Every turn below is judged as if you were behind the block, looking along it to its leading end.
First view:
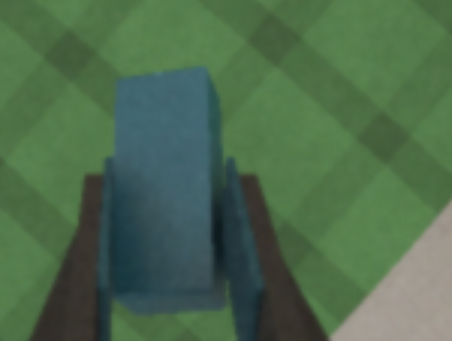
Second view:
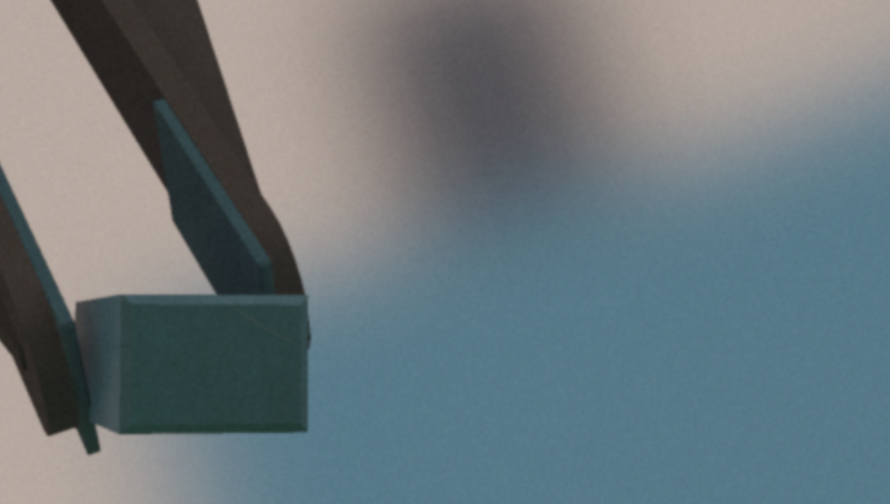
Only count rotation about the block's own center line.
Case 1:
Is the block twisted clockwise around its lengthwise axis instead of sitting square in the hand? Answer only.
No
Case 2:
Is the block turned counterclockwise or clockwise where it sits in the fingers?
Counterclockwise
